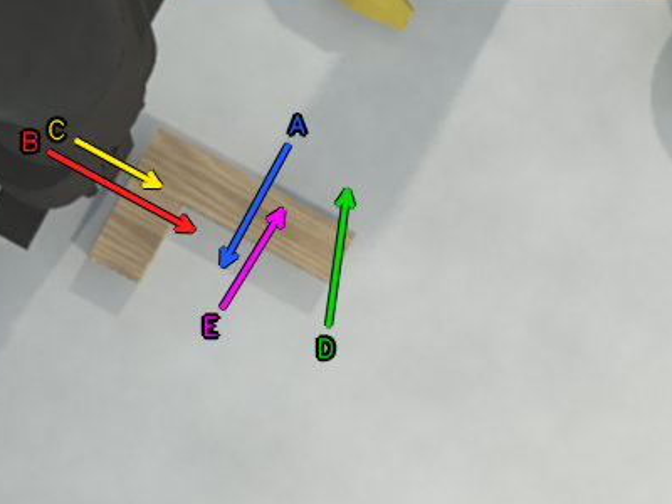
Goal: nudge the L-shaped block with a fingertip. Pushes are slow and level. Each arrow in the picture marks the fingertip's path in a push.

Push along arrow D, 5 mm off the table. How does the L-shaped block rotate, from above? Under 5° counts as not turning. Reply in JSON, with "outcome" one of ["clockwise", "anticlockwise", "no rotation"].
{"outcome": "anticlockwise"}
